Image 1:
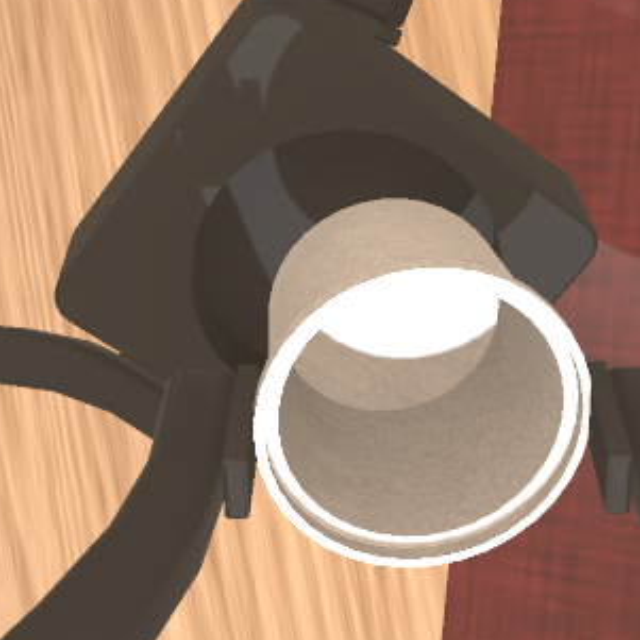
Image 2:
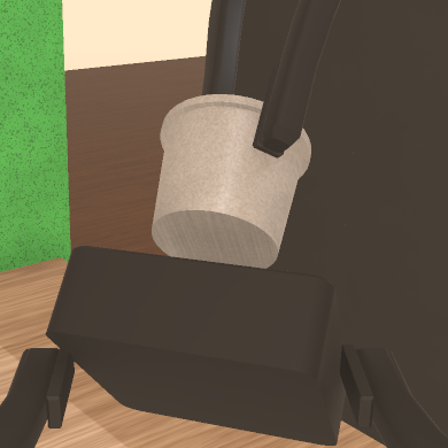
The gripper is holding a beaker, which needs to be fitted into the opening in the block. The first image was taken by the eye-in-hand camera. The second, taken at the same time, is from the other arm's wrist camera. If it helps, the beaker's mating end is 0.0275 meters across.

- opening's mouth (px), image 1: [347, 278]
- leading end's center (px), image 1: [388, 309]
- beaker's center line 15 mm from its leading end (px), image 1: [408, 370]
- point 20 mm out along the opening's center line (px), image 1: [353, 351]
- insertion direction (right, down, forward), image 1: [-0.07, -0.42, 0.90]
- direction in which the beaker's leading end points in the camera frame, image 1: [-0.15, -0.42, 0.89]
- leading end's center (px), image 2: [214, 244]
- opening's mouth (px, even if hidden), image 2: [220, 316]
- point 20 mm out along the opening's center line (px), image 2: [240, 229]
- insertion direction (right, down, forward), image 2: [-0.23, 0.91, -0.35]
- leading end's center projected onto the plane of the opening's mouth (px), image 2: [196, 315]
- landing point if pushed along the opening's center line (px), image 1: [380, 252]
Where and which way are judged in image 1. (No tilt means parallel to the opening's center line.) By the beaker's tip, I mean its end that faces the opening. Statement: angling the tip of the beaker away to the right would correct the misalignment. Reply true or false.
true
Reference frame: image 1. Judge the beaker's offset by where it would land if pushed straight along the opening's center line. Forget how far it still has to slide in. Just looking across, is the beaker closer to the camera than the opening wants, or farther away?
closer
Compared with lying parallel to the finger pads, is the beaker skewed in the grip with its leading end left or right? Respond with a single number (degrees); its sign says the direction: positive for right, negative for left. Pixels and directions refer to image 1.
-8
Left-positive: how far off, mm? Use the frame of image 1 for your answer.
-4.5 mm
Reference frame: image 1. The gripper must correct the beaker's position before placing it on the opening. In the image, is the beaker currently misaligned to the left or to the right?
To the right
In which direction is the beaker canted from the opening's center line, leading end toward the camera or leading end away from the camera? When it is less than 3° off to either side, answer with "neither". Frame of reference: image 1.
neither
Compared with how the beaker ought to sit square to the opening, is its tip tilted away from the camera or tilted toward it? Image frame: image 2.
Toward it
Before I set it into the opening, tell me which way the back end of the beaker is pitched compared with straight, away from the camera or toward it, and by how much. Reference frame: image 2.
Away from the camera by 5°
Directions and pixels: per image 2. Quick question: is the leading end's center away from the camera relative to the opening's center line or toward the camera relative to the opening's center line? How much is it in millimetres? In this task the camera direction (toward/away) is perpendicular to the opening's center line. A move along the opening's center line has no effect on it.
2.7 mm away
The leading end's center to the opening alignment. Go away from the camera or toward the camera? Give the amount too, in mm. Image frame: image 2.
2.7 mm toward
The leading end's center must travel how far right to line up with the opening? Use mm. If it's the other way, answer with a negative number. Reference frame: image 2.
4.8
